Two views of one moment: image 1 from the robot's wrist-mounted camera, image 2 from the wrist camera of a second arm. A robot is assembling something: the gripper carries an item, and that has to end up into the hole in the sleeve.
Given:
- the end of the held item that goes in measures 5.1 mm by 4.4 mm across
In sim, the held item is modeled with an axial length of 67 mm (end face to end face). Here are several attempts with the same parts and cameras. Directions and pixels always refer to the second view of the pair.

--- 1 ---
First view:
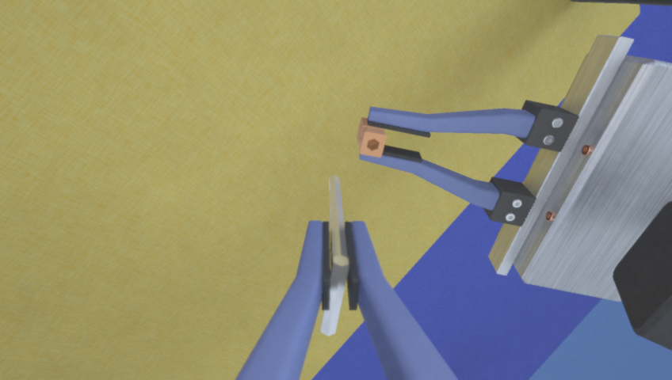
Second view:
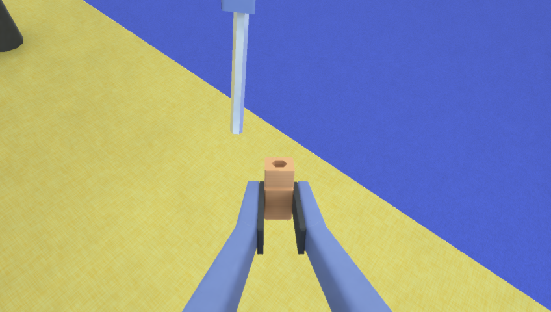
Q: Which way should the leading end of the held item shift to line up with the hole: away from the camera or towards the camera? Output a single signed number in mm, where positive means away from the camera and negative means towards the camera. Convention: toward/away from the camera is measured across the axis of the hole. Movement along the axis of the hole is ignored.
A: -15.2
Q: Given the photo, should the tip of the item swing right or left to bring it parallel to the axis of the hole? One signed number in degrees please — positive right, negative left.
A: 4.4
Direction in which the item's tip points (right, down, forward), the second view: [-0.10, 0.88, 0.46]

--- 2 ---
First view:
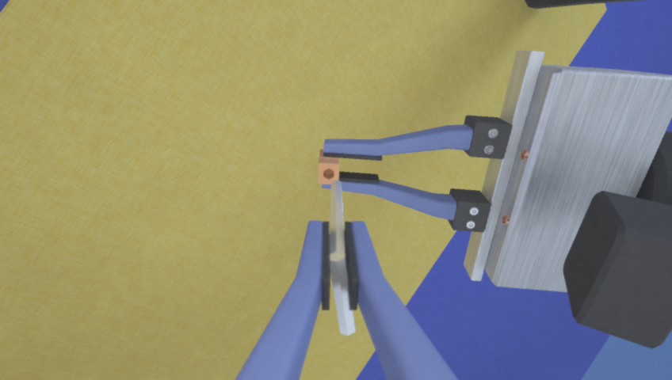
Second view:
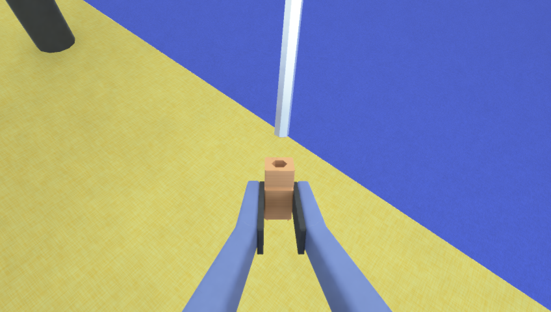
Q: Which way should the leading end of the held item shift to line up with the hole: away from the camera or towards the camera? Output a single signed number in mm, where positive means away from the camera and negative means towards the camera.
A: 3.3
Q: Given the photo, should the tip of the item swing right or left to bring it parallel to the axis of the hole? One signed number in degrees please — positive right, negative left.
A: 3.0
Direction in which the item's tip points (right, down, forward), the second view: [-0.08, 0.90, 0.43]

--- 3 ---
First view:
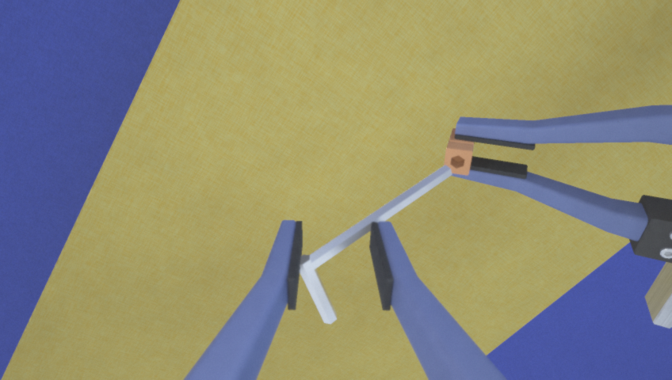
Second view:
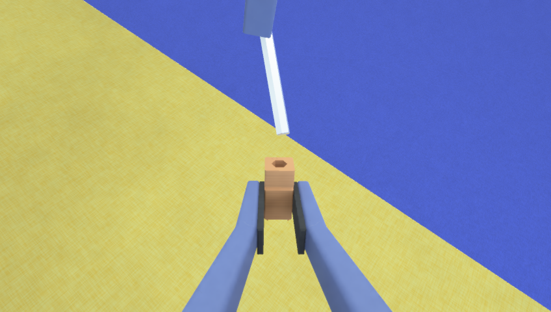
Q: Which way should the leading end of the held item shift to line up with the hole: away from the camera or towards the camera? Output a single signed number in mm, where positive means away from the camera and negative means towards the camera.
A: -2.8
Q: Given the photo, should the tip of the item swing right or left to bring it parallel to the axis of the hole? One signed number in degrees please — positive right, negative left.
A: -12.0
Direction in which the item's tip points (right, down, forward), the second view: [0.17, 0.98, -0.08]

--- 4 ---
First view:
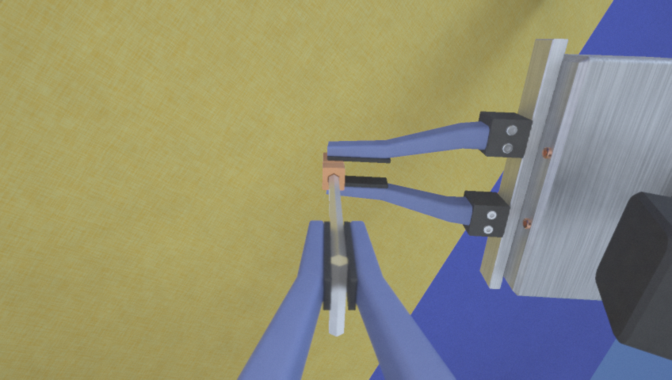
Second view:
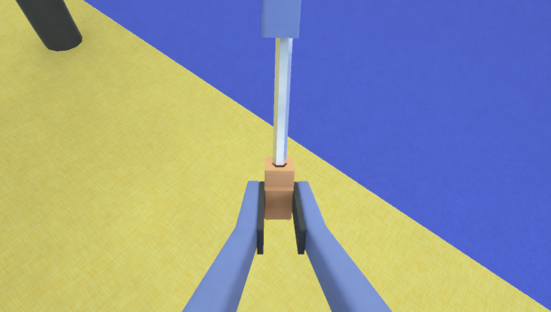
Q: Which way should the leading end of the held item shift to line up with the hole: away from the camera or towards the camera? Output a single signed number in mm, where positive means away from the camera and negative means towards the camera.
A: 0.0
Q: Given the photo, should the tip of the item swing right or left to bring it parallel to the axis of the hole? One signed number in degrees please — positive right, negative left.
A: 0.0
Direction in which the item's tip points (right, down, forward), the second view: [-0.03, 0.89, 0.46]
